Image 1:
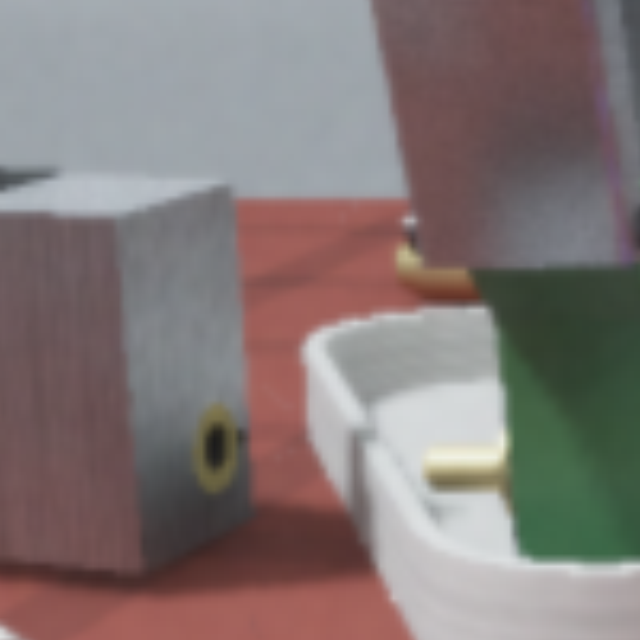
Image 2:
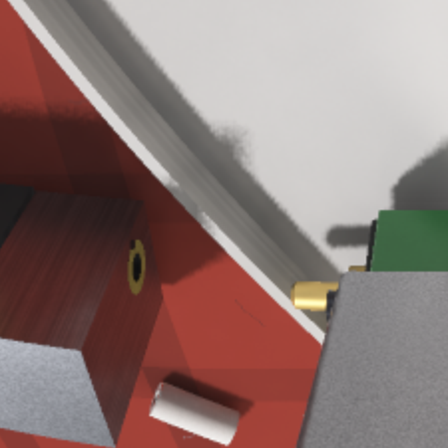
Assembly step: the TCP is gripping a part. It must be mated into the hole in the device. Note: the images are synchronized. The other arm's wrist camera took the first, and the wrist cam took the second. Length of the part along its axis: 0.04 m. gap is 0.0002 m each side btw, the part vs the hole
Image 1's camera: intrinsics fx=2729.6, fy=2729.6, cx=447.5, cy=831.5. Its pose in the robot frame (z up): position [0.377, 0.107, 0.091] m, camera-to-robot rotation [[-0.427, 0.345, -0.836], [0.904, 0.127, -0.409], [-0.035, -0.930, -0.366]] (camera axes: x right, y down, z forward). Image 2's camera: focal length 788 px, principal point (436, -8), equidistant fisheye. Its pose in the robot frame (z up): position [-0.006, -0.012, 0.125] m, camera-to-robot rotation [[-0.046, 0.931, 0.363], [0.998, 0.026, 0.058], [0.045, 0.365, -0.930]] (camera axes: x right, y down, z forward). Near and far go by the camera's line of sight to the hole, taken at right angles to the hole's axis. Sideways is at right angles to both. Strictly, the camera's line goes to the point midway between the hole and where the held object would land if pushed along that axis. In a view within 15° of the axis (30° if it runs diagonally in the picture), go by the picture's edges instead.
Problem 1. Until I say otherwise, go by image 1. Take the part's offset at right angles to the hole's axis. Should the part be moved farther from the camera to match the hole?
Yes
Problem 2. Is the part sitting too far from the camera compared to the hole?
No
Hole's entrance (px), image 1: (216, 447)
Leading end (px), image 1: (428, 468)
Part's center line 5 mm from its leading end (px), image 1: (468, 468)
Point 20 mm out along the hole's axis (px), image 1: (362, 459)
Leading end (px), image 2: (292, 294)
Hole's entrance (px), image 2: (136, 267)
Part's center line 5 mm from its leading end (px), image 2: (318, 296)
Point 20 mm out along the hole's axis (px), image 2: (236, 275)
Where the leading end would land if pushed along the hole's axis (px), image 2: (139, 283)
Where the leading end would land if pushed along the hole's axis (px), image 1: (199, 449)
